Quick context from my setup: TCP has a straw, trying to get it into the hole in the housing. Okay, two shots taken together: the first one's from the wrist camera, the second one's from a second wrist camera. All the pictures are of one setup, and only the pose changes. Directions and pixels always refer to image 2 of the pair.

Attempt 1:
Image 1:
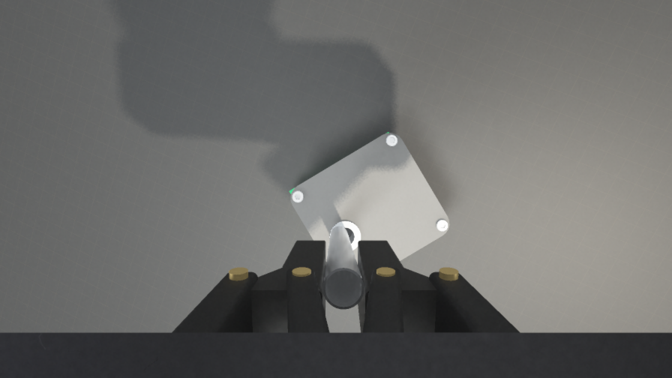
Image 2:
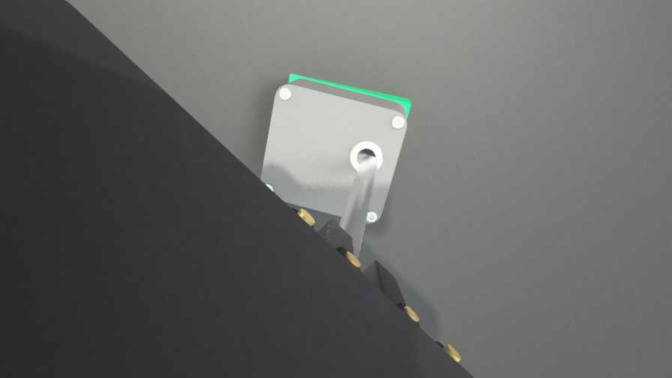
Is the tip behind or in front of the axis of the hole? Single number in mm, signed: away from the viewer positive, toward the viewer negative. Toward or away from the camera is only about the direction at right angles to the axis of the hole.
3.0
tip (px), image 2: (369,164)
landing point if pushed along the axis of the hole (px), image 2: (369,163)
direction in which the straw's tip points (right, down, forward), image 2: [0.16, -0.36, 0.92]

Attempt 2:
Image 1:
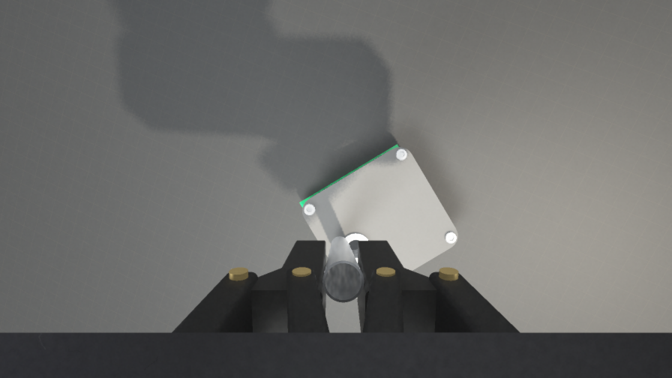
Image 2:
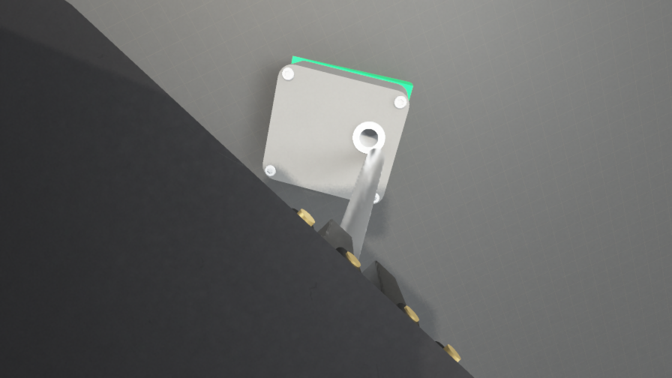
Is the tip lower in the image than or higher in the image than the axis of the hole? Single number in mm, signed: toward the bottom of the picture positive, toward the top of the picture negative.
8.9
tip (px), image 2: (376,156)
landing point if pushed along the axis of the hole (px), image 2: (376,153)
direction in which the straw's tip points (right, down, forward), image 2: [0.19, -0.39, 0.90]

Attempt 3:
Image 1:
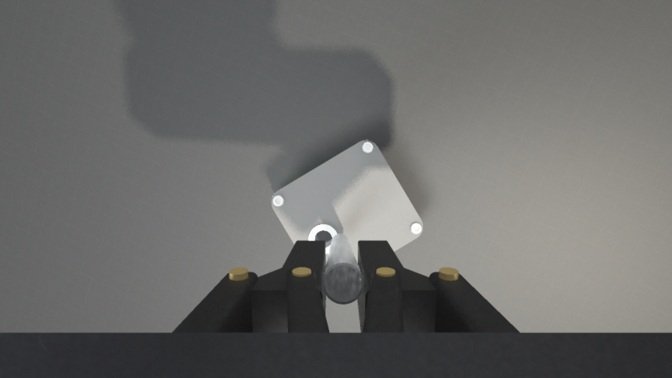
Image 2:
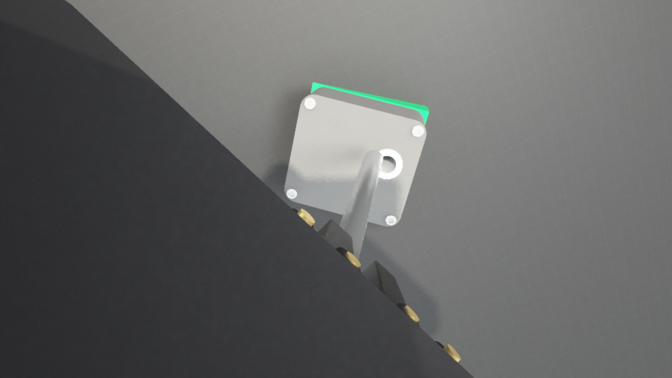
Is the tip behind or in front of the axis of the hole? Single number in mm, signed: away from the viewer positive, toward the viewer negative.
-6.2
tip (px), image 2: (374,158)
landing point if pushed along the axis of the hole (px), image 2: (375,152)
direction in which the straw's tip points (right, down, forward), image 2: [0.18, -0.39, 0.90]

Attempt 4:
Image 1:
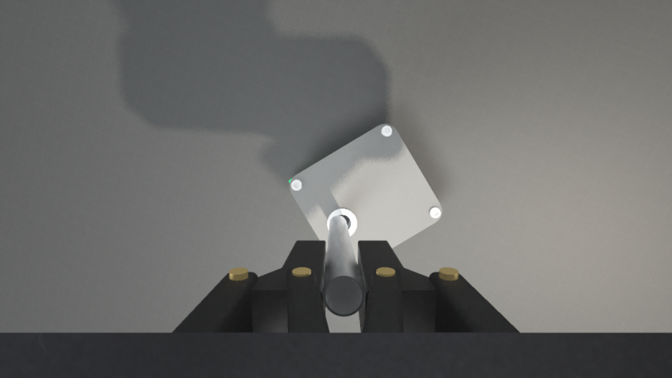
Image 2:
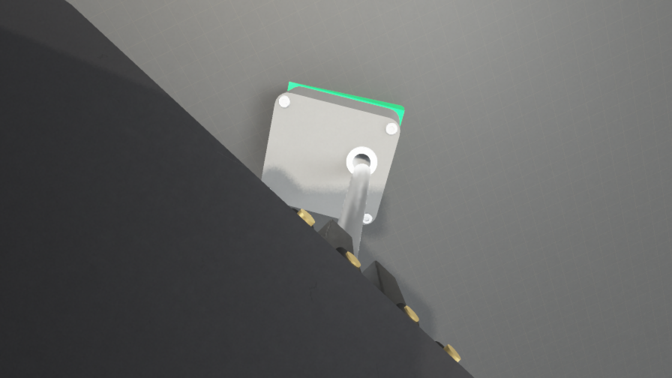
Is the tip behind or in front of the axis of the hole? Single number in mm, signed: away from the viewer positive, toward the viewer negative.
2.2
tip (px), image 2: (362,172)
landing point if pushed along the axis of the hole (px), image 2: (363,166)
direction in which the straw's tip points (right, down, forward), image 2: [0.12, -0.32, 0.94]
